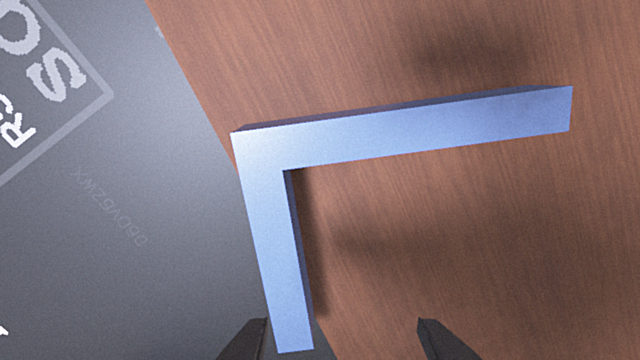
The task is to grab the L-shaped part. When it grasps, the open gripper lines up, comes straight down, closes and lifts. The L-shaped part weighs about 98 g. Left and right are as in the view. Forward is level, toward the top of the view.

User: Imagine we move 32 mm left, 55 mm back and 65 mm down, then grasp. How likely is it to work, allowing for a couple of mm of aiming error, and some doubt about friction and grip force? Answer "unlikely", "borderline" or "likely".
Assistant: borderline
